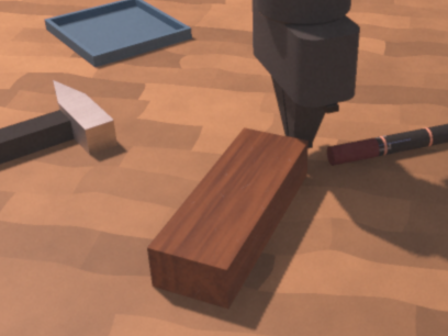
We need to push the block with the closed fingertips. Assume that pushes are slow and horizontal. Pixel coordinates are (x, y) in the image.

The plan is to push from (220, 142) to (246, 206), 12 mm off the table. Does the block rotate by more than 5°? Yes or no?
Yes
